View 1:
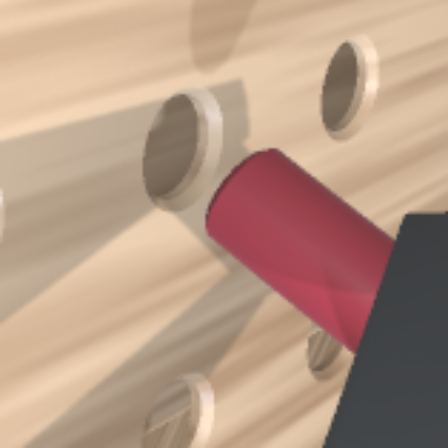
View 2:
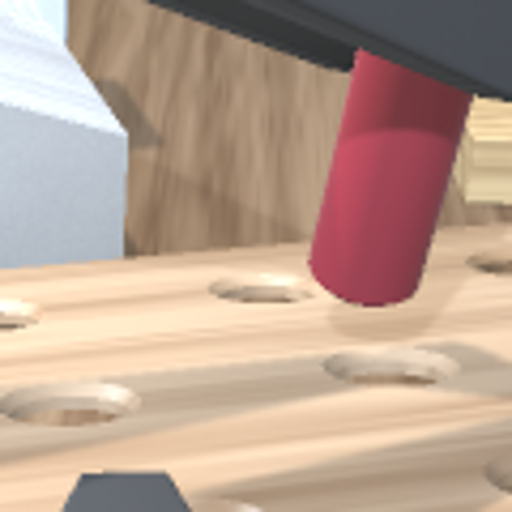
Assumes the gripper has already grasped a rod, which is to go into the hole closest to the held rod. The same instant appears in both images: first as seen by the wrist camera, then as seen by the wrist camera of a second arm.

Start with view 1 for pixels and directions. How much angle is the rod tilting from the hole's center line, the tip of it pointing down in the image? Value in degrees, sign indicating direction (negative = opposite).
-22

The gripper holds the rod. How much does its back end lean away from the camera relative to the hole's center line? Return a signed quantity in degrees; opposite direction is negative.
11

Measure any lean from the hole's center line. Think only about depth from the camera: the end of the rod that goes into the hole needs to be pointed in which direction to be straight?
Away from the camera

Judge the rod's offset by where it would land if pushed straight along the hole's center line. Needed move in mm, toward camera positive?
-3.2 mm

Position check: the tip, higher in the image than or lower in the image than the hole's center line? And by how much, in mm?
2.3 mm lower

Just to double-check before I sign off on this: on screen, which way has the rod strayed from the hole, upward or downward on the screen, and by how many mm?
Downward, 2.3 mm
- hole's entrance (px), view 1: (184, 149)
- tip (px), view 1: (238, 188)
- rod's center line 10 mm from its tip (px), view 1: (313, 248)
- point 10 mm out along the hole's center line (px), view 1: (261, 171)
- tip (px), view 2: (362, 277)
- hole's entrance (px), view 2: (391, 366)
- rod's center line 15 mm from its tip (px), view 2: (395, 150)
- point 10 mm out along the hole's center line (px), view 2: (393, 270)
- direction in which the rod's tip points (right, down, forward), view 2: [-0.13, 0.77, 0.62]
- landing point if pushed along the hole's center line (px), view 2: (360, 372)
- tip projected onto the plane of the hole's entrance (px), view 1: (161, 165)

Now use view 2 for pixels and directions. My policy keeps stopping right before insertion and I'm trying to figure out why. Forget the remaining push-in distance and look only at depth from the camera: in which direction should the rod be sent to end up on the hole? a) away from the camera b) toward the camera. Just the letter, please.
a

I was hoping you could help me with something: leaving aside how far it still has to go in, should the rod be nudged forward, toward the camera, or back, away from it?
back

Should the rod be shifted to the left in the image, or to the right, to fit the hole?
It should be shifted to the right.
